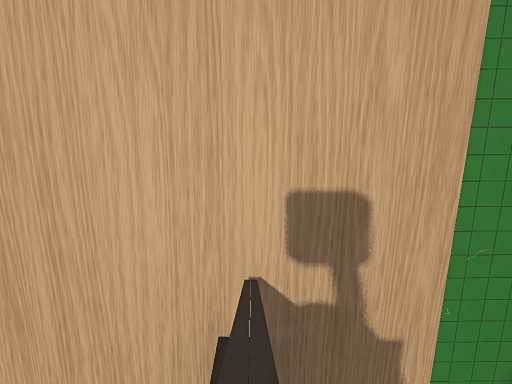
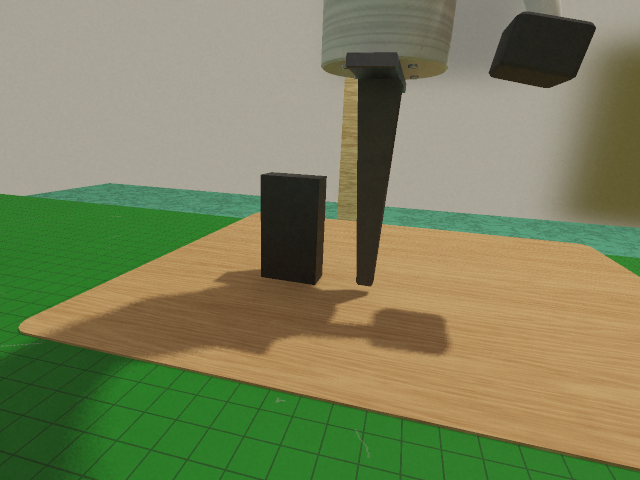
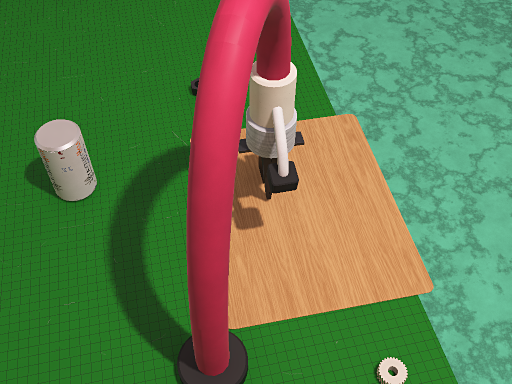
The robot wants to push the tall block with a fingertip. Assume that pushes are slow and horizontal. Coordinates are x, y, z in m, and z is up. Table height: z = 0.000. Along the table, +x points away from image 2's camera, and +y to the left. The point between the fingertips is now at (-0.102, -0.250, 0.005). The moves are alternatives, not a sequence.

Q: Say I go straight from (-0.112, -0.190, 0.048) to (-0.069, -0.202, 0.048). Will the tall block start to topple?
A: Yes.

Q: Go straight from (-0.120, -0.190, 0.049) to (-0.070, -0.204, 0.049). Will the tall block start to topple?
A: Yes.

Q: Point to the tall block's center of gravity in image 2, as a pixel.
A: (293, 227)

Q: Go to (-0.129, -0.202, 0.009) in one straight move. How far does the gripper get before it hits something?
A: All the way

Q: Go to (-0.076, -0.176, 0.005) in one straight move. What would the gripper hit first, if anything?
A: The tall block

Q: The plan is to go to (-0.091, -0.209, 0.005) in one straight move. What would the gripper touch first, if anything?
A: The tall block
